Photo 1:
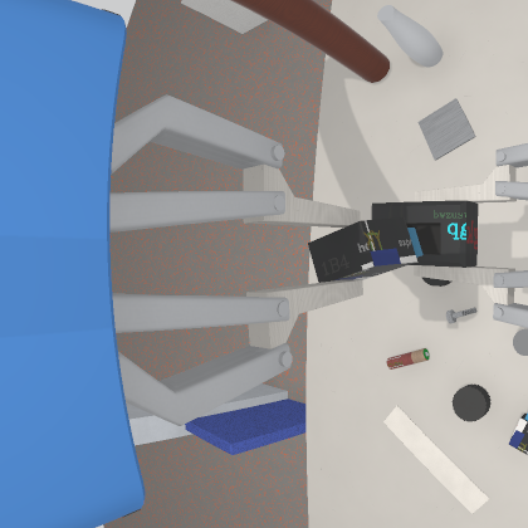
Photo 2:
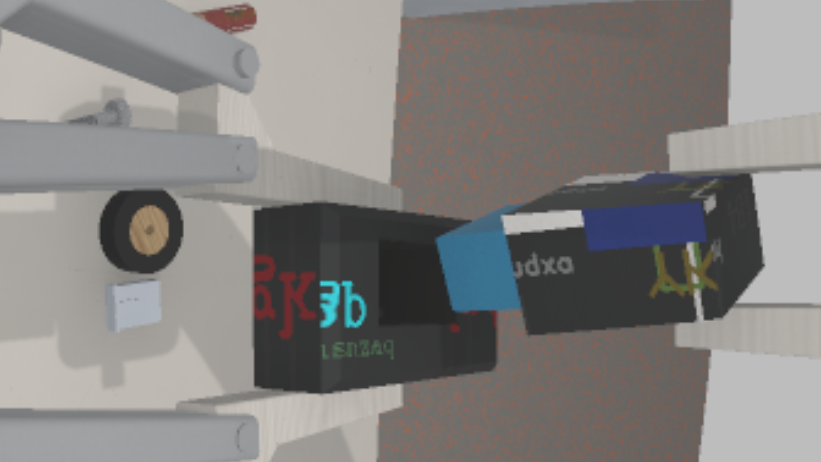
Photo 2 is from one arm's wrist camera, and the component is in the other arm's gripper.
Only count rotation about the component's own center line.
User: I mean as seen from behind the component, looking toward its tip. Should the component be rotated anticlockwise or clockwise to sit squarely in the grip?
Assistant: Clockwise

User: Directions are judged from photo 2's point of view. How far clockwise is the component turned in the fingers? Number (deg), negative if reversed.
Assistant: -15

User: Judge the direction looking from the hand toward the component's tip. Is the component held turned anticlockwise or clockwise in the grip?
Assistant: Anticlockwise
